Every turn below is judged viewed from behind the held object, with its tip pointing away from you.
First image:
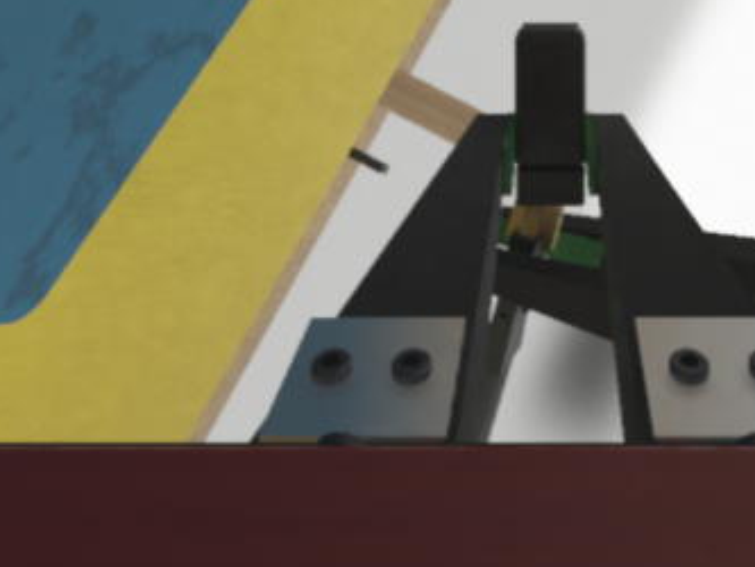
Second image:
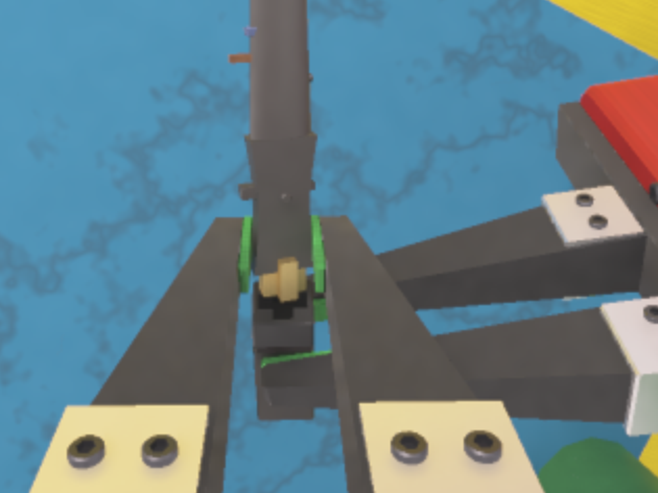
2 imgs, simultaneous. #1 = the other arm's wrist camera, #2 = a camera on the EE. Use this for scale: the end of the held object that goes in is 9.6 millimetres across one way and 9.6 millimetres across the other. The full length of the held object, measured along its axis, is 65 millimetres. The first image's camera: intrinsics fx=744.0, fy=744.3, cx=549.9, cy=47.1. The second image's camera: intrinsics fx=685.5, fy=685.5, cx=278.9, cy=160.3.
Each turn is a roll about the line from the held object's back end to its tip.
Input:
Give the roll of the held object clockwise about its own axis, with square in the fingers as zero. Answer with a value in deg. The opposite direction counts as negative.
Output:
-17
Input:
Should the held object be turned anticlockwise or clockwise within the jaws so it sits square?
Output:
Clockwise
